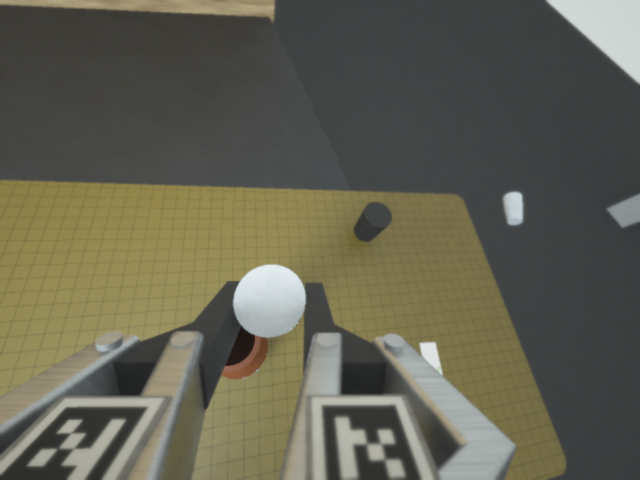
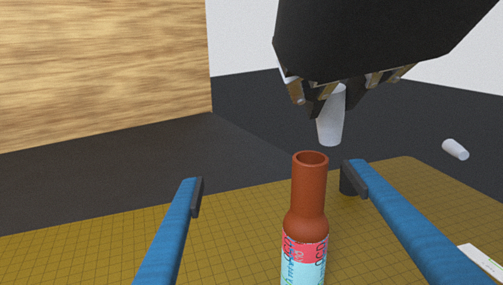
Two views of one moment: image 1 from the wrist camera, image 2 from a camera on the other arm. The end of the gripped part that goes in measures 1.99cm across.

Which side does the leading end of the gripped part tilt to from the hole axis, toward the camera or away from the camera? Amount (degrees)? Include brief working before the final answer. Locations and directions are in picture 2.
If it were straight, the gripped part would be seen about 67° from end-on
It's seen about 59° from end-on
Its tail end leans 67 - 59 = 8° toward the camera, so its leading end points away from the camera
So: away, 8 degrees
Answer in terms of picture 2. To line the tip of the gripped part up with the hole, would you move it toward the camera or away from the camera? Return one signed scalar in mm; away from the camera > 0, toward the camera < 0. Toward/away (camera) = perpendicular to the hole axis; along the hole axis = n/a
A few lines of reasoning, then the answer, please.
Leading end at (329,140), hole at (310,157)
Gap along the axis ≈ 6.0 mm
Pushed straight in, it lands at (329,148)
Its miss has a component of 11.3 px away from the camera
Scale that way ≈ 0.58 px/mm
Offset = 11.3 / 0.58 = 19.5 mm
So: -19.5
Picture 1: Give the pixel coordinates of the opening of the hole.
(231,340)
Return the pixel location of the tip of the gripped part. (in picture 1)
(280,312)
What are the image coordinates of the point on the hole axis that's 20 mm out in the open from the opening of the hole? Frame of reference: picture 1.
(226,335)
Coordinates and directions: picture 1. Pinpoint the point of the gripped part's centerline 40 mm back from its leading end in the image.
(270,300)
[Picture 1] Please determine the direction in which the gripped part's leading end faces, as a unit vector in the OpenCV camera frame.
[-0.07, 0.35, 0.93]
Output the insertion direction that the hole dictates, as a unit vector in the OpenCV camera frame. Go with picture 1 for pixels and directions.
[-0.21, 0.42, 0.88]
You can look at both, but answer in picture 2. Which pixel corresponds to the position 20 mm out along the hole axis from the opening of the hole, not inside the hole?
(312,131)
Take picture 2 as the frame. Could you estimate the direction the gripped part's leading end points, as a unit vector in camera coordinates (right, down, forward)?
[0.14, 0.86, 0.49]
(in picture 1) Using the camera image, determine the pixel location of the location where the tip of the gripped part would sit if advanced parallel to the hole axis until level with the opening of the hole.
(279,314)
